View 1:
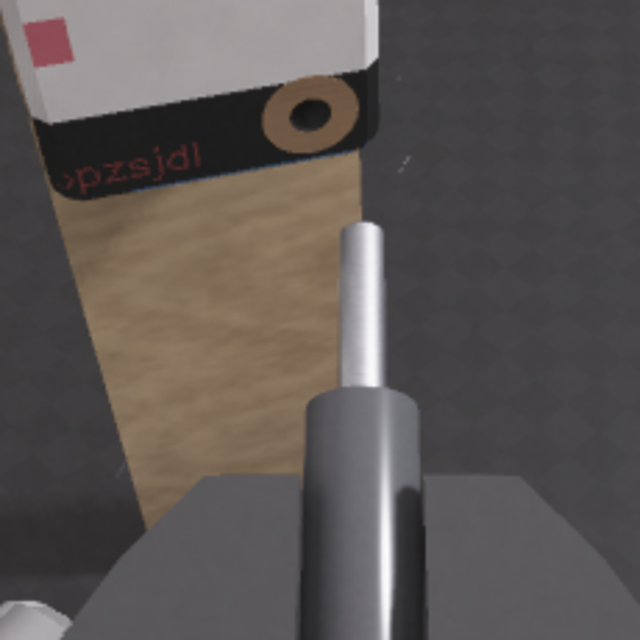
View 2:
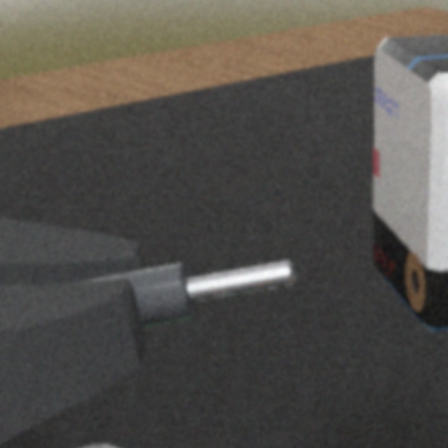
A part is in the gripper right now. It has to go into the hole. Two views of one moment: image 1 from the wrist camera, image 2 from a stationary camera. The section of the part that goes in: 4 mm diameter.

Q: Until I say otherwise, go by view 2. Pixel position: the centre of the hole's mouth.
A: (415, 281)
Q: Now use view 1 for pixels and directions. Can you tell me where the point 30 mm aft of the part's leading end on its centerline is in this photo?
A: (361, 552)
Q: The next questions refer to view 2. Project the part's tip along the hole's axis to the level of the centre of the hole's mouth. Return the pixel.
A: (416, 260)
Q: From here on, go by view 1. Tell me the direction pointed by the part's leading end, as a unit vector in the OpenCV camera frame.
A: [0.00, -0.86, 0.51]
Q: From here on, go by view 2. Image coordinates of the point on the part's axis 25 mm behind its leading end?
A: (145, 298)
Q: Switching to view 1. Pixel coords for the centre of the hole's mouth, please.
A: (310, 115)
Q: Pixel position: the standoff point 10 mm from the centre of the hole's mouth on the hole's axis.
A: (332, 179)
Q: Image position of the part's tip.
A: (361, 230)
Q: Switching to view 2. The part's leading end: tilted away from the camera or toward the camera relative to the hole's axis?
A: Toward
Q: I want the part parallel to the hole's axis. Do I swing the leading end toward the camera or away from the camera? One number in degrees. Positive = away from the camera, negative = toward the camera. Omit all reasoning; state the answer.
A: 17
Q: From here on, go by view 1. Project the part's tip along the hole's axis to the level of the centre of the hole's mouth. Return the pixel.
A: (311, 84)
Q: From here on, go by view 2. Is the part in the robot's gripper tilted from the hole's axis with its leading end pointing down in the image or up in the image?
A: Up
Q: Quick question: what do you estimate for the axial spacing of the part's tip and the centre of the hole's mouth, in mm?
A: 21.1 mm
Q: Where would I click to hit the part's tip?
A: (293, 272)
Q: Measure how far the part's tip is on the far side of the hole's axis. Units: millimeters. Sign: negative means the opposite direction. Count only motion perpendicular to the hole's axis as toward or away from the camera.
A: -1.7
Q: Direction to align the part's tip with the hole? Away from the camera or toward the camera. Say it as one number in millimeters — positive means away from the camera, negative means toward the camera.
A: 1.7
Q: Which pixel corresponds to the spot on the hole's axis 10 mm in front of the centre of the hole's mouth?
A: (358, 287)
